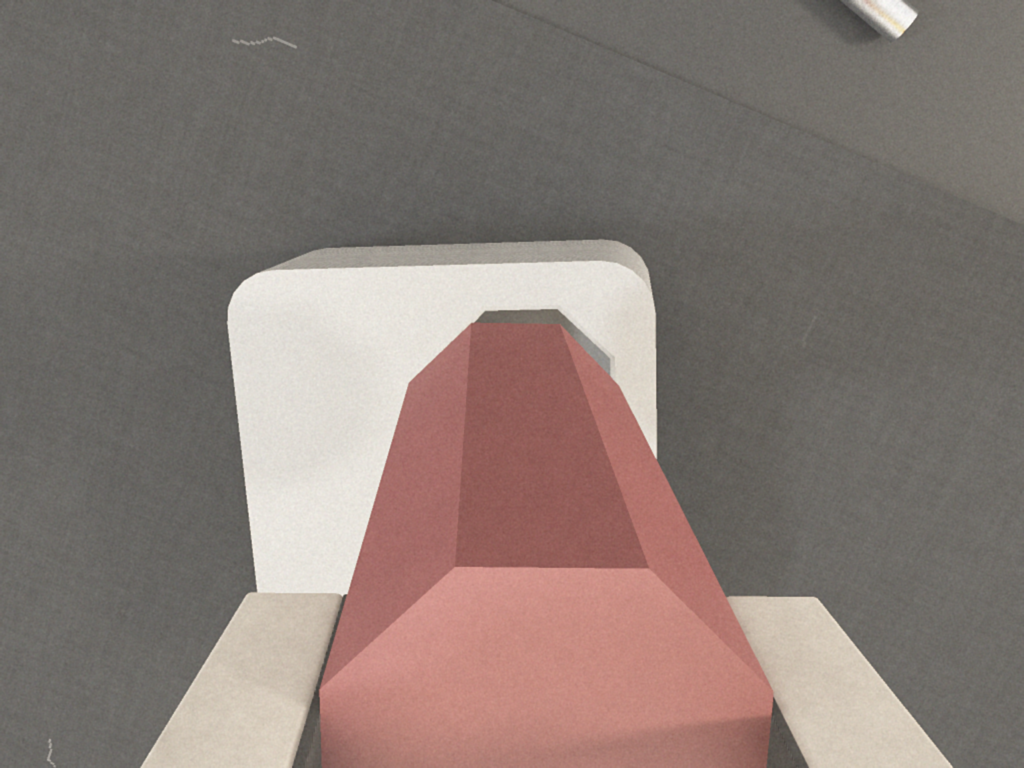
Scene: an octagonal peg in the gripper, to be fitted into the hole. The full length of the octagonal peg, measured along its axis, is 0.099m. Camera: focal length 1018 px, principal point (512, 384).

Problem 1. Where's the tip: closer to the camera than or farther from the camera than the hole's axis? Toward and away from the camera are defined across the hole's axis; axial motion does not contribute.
closer

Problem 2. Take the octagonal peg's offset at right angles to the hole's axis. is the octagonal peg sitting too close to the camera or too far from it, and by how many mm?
too close to the camera, 5.0 mm

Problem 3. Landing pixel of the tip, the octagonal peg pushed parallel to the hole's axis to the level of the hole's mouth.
(531, 374)

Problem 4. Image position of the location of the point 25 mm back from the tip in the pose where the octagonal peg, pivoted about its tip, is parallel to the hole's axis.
(496, 472)

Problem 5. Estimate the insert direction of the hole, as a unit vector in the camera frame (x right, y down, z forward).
[0.11, -0.24, 0.96]

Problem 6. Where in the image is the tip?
(513, 425)

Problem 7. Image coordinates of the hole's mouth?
(524, 395)

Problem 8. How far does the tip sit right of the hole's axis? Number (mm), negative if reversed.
0.0

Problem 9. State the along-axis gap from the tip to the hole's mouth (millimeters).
38.1

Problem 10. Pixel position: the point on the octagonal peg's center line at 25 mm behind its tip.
(517, 473)

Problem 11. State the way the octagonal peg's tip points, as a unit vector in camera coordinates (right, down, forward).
[-0.03, -0.25, 0.97]
